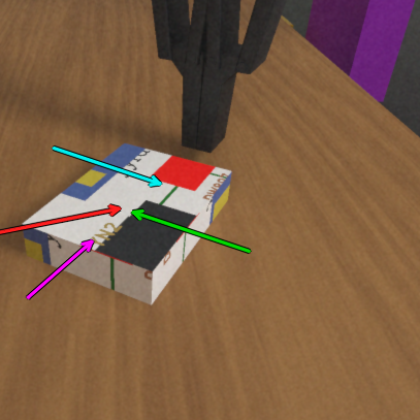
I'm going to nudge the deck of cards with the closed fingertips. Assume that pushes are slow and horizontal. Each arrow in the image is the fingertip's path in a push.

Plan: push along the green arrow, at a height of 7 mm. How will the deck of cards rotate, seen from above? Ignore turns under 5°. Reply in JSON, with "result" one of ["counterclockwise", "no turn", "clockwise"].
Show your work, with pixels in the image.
The push goes from [249, 251] to [133, 212].
In the image, it goes mostly left.
The center of mass is at [135, 210].
The push's line passes through the center of mass.
Pushing left, through the center of mass, slides it with almost no turn.
Answer: {"result": "no turn"}
